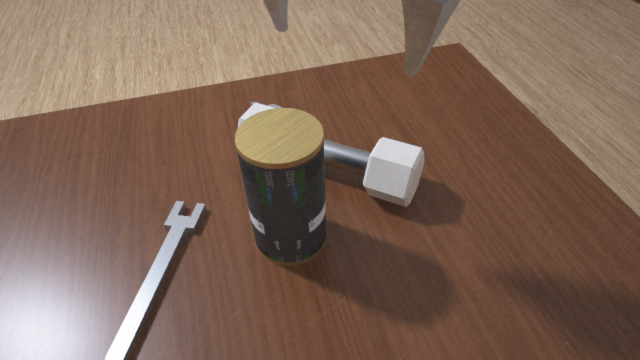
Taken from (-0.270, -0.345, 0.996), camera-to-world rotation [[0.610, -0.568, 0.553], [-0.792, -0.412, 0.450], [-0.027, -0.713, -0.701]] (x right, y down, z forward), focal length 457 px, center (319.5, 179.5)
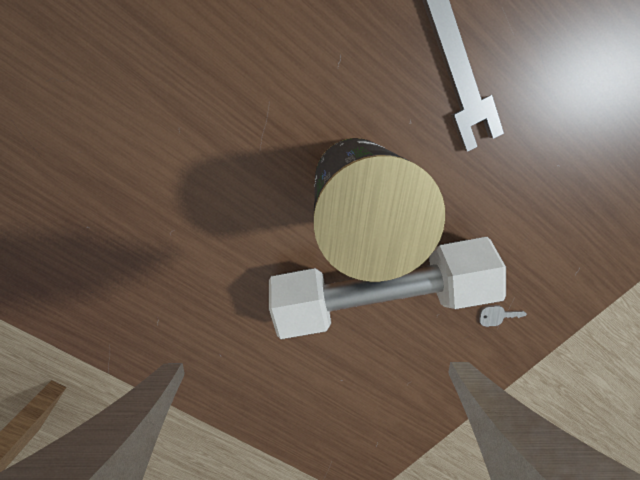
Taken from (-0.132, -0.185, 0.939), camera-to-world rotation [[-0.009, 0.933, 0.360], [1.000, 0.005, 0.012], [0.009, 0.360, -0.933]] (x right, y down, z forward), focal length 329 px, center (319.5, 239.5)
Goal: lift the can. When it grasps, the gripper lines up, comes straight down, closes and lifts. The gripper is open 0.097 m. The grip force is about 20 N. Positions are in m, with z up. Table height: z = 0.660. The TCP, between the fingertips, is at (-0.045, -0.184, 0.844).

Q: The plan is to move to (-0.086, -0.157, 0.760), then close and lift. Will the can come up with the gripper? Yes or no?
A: Yes

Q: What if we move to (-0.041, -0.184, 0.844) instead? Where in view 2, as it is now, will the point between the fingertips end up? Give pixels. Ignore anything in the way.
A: (316, 377)

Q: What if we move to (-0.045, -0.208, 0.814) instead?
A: (264, 319)
